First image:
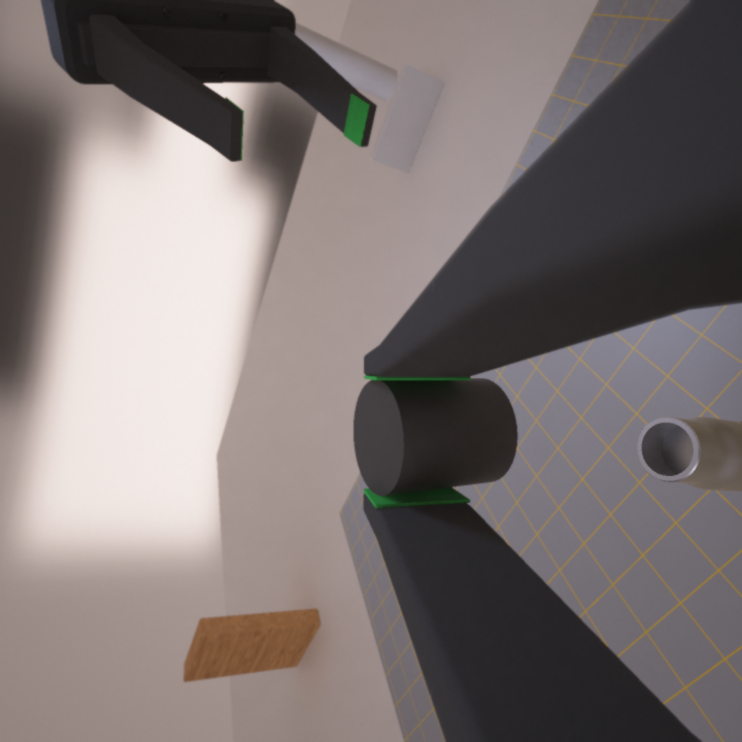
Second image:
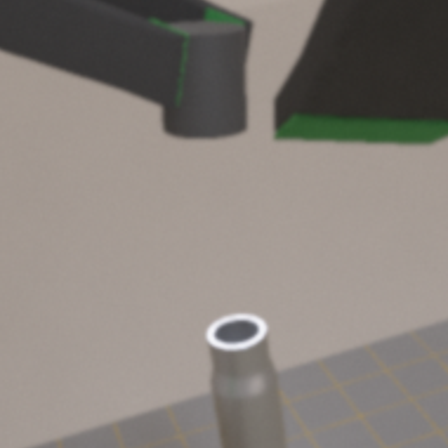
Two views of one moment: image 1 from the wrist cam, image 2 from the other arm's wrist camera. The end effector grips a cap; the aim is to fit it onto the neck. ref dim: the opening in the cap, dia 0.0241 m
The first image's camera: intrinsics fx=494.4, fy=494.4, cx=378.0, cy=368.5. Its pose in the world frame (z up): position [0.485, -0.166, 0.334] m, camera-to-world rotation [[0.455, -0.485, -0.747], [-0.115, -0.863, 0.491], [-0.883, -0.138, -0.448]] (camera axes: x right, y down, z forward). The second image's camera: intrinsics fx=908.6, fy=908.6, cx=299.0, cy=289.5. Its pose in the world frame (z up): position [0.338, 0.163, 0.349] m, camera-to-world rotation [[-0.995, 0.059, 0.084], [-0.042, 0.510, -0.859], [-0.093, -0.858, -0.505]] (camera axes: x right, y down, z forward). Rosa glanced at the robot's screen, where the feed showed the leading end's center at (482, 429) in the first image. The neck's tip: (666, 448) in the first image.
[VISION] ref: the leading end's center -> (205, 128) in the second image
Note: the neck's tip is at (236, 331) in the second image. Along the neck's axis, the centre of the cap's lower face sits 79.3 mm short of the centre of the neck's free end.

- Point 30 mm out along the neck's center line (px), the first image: (606, 442)
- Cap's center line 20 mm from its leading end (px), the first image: (418, 434)
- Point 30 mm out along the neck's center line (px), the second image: (225, 260)
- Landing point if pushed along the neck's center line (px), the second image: (236, 331)
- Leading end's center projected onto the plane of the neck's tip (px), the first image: (666, 448)
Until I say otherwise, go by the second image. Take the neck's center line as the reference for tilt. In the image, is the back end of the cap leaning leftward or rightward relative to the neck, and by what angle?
Rightward, 6°
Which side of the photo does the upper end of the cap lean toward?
The right.
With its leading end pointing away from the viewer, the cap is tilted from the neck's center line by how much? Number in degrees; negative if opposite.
-6
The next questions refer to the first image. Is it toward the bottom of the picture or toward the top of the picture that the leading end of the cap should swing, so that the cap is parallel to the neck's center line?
Down
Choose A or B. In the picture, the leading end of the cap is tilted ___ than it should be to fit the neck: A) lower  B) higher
B
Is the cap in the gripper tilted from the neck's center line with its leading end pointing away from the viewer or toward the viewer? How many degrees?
Toward, 1 degree
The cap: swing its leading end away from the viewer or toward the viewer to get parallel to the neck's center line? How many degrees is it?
Away, 1 degree
